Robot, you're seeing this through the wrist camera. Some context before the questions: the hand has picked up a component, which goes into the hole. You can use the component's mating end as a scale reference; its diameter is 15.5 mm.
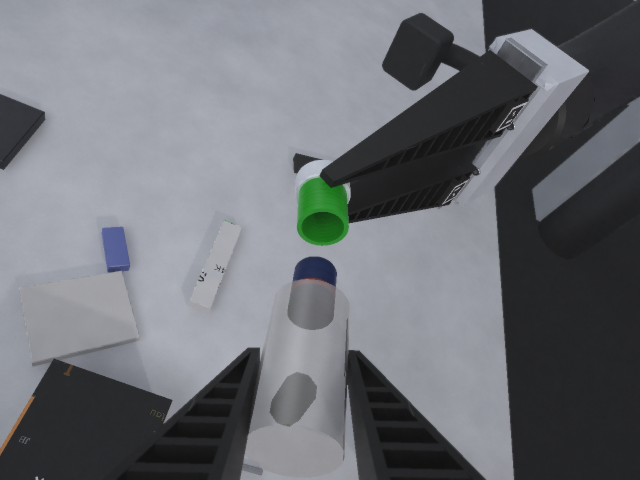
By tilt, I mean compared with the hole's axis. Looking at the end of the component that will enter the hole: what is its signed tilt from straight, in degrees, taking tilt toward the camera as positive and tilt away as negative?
-7°
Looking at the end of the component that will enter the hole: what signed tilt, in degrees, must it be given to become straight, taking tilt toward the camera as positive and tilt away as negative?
7°
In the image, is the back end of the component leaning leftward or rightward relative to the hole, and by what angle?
Leftward, 4°
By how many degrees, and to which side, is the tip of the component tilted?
4° to the right
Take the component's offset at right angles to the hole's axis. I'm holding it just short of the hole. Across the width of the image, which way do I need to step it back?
To the right.
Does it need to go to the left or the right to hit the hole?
right
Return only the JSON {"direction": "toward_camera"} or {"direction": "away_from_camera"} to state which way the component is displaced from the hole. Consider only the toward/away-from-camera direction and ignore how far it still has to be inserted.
{"direction": "away_from_camera"}
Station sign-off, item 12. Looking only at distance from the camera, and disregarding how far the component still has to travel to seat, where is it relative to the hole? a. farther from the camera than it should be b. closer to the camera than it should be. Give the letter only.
a
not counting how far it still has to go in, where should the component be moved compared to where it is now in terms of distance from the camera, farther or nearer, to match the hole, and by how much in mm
nearer, 1 mm
